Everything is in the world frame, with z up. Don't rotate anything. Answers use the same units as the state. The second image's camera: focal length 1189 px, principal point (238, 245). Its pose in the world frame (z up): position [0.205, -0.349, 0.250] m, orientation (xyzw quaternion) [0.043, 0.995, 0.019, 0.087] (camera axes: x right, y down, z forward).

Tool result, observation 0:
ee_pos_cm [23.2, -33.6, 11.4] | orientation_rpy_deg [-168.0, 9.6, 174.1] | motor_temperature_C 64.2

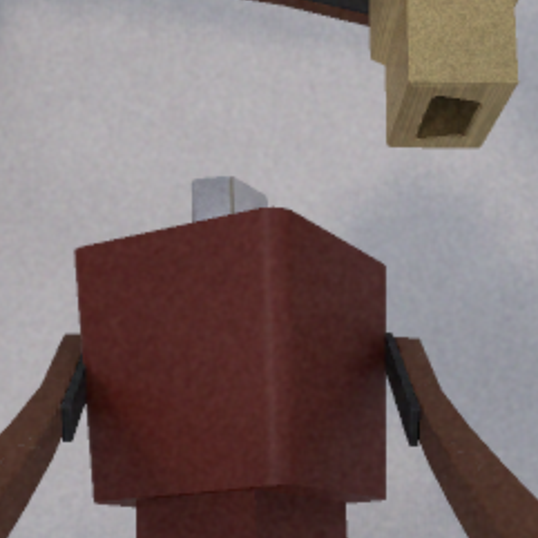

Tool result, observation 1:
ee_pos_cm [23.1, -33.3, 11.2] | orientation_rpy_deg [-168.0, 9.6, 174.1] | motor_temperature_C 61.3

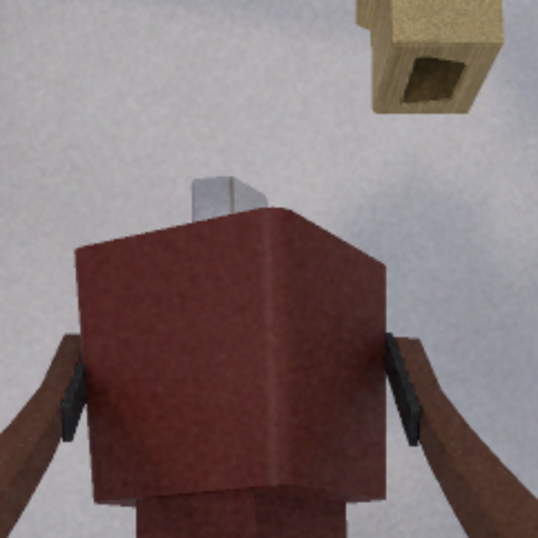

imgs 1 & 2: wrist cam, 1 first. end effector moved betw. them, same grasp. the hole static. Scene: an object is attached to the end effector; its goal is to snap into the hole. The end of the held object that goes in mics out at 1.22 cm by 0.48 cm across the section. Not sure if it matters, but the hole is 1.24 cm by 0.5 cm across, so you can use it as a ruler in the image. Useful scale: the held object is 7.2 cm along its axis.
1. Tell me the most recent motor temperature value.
61.3 C
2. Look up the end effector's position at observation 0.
[23.2, -33.6, 11.4]
